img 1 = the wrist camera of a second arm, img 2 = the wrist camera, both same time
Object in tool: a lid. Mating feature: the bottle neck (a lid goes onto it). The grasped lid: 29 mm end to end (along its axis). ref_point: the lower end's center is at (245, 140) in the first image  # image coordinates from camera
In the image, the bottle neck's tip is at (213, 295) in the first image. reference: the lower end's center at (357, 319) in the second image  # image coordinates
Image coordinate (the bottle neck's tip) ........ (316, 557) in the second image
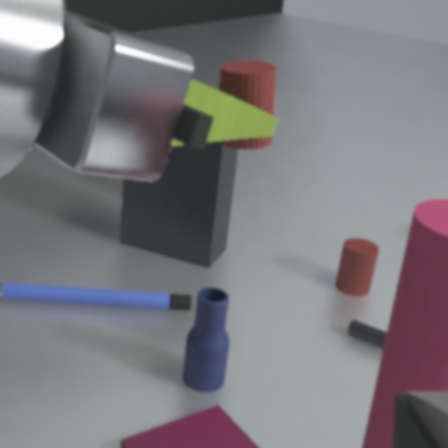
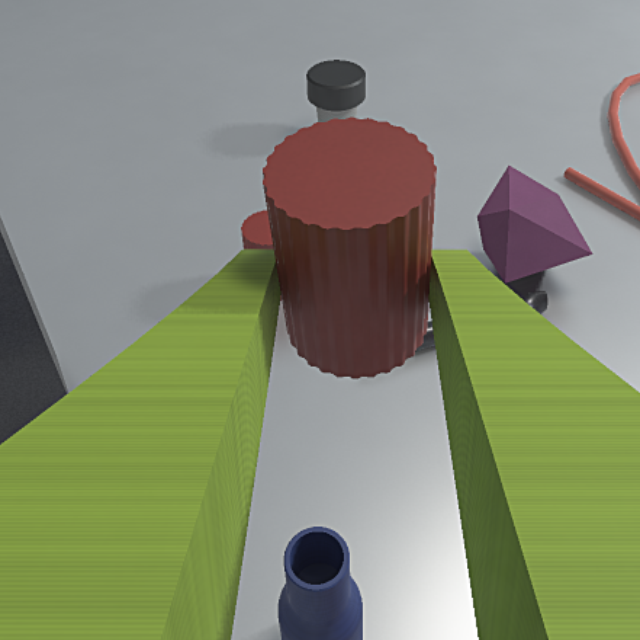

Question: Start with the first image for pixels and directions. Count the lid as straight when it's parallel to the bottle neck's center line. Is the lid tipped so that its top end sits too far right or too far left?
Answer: left

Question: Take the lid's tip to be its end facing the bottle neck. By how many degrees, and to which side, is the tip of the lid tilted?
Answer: 4.9° to the right
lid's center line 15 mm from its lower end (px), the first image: (246, 103)
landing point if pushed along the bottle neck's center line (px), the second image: (356, 560)

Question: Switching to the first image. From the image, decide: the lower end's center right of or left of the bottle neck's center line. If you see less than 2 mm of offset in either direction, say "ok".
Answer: right

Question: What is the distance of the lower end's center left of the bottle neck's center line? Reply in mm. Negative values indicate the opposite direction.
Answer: -5.4

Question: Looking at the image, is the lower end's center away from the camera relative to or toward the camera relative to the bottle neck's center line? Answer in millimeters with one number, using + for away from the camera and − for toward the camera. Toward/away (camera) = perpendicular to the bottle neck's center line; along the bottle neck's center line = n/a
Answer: -6.8

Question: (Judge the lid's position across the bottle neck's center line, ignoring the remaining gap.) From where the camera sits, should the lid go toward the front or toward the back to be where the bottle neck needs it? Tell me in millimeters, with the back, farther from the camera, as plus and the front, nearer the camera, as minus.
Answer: +6.8 mm
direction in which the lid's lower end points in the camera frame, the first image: [0.01, 0.89, 0.45]
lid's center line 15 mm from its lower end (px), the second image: (353, 249)

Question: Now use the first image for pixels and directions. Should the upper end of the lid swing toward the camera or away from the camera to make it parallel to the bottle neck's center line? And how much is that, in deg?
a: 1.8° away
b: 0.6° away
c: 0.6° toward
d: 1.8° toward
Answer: a
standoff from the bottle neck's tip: 75.7 mm
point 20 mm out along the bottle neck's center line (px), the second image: (313, 509)
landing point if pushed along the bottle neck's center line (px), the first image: (224, 304)

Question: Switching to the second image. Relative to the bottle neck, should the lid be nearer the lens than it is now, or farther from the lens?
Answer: Farther

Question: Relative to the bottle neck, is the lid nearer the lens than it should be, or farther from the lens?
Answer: Nearer
